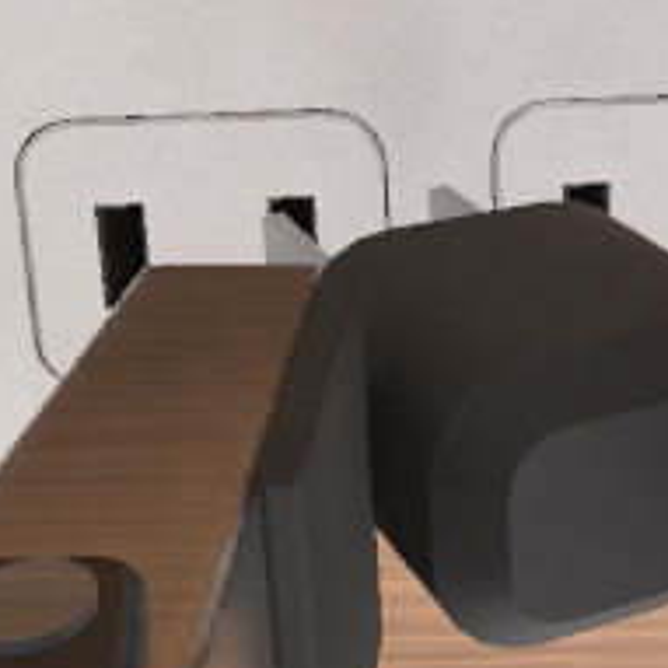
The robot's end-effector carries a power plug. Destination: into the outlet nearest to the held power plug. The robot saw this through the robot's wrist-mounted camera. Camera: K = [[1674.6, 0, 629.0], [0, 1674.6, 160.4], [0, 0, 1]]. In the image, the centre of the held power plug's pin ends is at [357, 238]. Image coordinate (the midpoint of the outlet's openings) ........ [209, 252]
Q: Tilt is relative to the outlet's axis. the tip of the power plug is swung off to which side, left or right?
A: left

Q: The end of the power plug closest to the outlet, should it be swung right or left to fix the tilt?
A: It should be swung right.

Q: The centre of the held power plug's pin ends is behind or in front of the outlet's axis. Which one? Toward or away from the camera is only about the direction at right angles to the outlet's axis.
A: In front

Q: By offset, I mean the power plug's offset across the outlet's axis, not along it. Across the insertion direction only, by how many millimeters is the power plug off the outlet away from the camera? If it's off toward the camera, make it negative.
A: -5.0 mm

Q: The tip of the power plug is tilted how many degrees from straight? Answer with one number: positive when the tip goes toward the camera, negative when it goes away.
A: -5°

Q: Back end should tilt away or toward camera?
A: away

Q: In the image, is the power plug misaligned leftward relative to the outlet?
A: No

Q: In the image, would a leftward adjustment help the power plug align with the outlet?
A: Yes

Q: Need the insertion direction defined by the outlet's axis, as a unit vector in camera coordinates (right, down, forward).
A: [-0.13, -0.30, 0.95]

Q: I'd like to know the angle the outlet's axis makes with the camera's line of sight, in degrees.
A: 21

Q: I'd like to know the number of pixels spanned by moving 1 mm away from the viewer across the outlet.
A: 12.3

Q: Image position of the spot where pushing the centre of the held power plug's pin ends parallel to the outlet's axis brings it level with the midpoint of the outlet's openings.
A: [358, 215]

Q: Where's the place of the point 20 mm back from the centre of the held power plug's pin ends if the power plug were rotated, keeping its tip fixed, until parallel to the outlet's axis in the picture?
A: [350, 347]

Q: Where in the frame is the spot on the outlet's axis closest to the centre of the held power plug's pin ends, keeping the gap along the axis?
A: [202, 277]
